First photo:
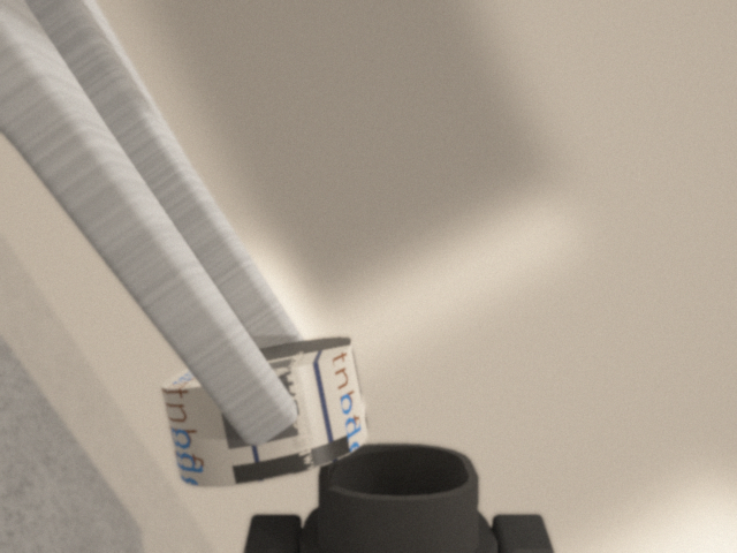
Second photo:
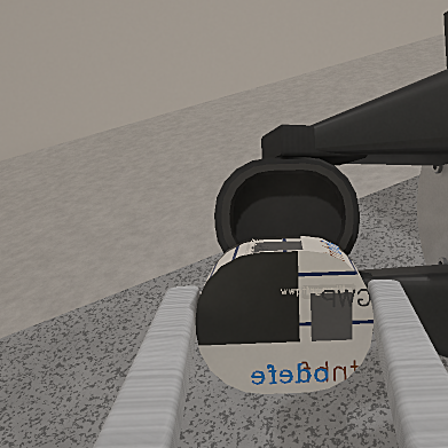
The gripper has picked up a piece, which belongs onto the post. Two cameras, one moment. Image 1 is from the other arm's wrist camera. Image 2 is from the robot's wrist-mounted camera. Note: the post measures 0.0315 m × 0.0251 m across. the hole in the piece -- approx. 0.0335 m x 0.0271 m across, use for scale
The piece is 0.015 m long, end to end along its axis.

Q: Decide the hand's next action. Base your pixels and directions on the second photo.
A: Swing the piece's tail end 11 degrees toward the top of the picture, pivoting on its leading end. Shift the piece 1 mm right and 19 mm toward the top of the picture. Then slide it straight on.

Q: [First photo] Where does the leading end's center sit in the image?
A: (278, 447)

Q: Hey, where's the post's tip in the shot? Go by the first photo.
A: (397, 467)

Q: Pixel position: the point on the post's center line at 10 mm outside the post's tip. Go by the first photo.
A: (397, 406)

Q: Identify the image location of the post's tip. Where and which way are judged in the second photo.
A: (287, 216)

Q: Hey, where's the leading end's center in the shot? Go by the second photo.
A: (284, 300)

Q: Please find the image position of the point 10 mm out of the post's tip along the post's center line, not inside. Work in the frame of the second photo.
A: (288, 215)

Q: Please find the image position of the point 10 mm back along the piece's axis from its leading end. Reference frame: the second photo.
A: (284, 315)

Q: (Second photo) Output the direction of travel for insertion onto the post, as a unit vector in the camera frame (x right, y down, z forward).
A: [-0.04, 0.10, 0.99]

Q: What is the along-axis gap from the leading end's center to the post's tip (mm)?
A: 3

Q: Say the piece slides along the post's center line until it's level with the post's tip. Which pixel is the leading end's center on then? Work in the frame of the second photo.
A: (284, 298)

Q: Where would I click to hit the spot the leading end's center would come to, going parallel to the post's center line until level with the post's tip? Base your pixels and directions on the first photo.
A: (278, 465)
